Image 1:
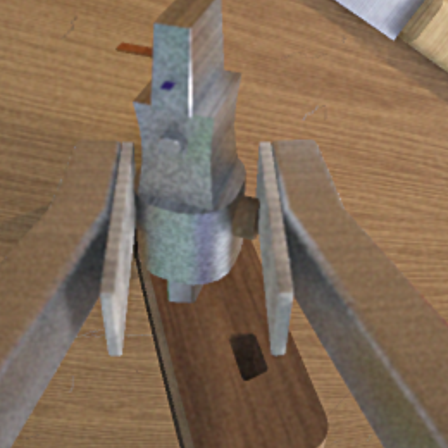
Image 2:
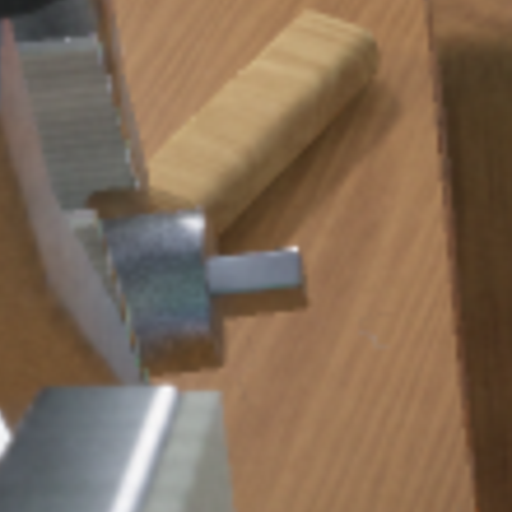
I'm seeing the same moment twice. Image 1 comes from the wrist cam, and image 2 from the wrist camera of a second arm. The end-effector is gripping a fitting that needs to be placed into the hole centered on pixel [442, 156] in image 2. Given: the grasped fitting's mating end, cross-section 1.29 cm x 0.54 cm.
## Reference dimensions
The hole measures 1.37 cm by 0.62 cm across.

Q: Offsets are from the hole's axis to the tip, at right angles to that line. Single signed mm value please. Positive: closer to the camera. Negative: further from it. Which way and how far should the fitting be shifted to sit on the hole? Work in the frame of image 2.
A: -2.8
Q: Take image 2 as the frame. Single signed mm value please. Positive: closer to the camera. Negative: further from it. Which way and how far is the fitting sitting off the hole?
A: 2.8
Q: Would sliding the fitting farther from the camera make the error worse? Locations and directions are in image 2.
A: No
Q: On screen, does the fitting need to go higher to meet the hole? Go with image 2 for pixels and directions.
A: Yes
